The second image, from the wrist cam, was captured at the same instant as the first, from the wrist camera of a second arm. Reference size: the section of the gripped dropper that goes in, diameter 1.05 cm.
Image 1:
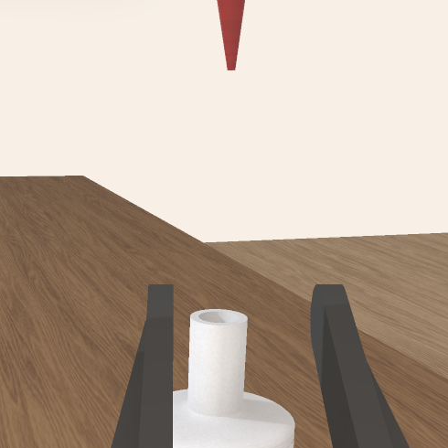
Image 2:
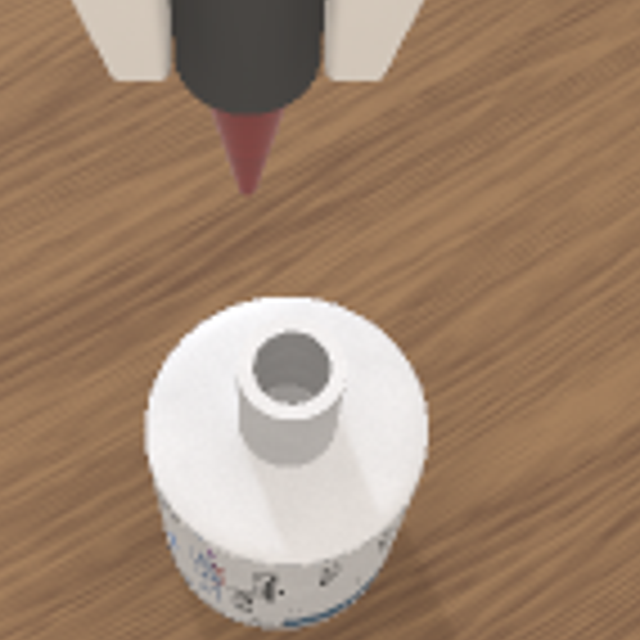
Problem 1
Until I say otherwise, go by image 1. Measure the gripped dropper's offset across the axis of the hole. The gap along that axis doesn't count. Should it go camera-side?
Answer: No.

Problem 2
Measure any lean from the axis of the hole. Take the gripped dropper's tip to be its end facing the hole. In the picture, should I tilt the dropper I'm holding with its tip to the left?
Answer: Yes

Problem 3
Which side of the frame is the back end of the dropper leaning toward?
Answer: Left

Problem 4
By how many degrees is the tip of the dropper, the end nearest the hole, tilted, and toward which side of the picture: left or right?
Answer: 3° to the right
